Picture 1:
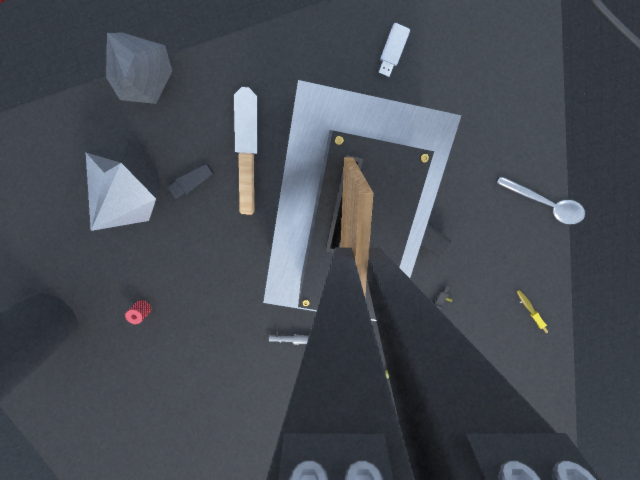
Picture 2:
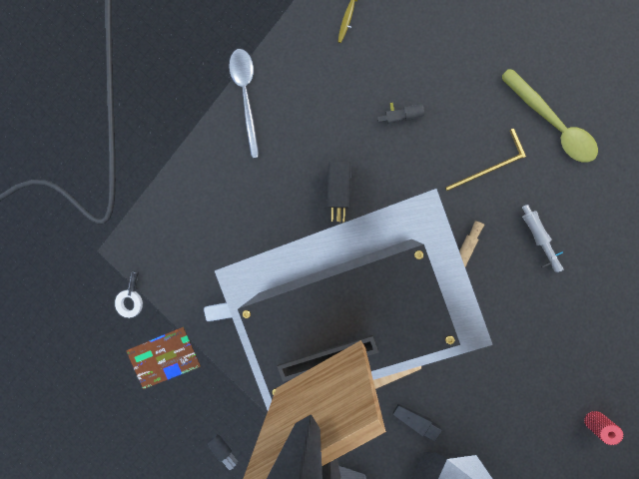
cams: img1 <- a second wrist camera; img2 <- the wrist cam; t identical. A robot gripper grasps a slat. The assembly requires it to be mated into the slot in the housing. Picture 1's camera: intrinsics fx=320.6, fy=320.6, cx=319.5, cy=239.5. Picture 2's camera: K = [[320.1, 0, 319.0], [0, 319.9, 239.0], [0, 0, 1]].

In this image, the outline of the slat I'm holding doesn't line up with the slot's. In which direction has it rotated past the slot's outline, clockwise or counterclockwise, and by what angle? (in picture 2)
Counterclockwise, 10°.
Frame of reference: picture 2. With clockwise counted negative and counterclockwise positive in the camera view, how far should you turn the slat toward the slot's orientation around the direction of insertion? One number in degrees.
-10°
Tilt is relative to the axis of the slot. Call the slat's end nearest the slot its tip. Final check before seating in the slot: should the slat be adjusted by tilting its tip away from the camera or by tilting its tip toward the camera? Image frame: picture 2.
It should be adjusted by tilting its tip 3° toward the camera.
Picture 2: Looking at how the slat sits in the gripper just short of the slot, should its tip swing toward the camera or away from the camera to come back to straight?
Its tip should swing 3° toward the camera.
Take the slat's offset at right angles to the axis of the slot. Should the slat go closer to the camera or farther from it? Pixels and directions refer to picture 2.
Closer
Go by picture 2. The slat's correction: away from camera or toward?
Toward the camera.
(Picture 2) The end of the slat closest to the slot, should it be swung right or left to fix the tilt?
It should be swung right.
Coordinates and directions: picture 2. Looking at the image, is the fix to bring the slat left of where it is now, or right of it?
The fix is to bring it right.
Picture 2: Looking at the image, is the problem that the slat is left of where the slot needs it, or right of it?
It's left of it.
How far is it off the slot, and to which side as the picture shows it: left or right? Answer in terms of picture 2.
3 mm to the left
